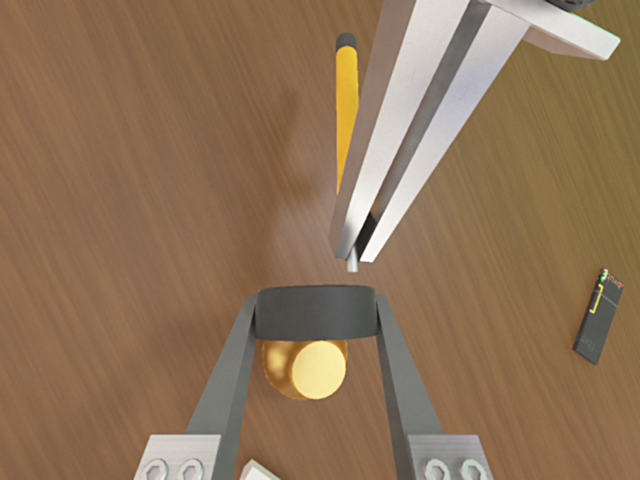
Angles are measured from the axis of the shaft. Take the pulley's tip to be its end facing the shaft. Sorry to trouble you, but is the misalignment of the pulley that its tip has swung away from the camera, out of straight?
No
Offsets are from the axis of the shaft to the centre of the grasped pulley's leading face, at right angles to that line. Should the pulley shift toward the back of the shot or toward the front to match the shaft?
Toward the back
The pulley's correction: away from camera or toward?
Away from the camera.
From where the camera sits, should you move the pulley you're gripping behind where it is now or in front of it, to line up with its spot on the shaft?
Behind
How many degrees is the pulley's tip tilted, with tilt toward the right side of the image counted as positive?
-2°
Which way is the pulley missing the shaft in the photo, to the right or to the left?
It's missing it to the left.
